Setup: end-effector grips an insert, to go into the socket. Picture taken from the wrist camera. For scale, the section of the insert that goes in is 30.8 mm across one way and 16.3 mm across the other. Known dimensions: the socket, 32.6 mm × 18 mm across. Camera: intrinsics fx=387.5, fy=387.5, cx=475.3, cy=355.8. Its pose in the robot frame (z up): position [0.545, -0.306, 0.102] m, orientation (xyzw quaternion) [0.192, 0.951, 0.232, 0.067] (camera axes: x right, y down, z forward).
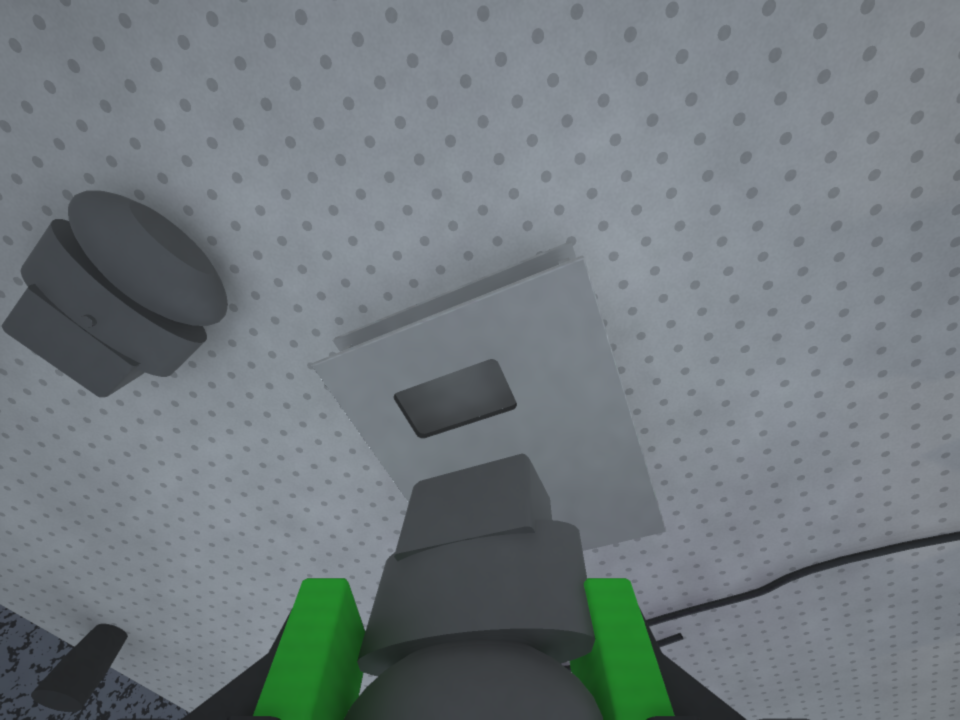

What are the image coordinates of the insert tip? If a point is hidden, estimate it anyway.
(481, 488)
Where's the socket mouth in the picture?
(455, 401)
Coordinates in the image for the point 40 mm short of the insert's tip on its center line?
(464, 685)
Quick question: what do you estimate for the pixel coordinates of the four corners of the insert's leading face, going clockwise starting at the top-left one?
(415, 481), (525, 452), (547, 495), (443, 519)
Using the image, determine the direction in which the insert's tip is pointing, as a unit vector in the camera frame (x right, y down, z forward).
[0.08, -0.51, 0.86]
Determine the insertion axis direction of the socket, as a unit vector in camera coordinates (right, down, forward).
[0.04, -0.47, 0.88]
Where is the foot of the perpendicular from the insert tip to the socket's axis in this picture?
(447, 454)
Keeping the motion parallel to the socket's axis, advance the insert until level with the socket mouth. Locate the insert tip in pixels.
(483, 432)
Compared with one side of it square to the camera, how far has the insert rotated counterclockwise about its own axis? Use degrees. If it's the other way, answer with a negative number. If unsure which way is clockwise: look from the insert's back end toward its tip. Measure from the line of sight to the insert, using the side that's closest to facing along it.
28
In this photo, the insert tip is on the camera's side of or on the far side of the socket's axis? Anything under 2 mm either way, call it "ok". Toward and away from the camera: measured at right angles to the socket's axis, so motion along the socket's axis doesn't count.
Far side
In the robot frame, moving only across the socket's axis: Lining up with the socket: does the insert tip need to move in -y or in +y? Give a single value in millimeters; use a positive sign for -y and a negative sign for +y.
13
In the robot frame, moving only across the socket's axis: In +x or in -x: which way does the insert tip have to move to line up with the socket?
+x
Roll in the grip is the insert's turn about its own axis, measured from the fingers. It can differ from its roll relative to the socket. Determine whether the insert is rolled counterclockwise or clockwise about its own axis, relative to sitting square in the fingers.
Counterclockwise
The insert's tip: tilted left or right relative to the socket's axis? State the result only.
Right
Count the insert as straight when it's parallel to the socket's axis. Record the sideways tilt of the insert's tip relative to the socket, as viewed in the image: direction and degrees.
Right, 2°
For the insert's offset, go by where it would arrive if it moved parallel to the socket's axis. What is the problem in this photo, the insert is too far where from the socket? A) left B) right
B
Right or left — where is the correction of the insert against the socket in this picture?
Left
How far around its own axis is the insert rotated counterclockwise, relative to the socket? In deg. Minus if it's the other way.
1
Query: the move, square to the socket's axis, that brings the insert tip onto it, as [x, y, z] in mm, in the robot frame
[3.2, -13.3, 0.0]
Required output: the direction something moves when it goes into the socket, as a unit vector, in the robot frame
[0.00, 0.00, -1.00]
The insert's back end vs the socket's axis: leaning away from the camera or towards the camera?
Away
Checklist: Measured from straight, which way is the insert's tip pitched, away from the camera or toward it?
The tip is pitched 3° toward the camera.
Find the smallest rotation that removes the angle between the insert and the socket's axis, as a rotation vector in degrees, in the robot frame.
[1, -3, 0]
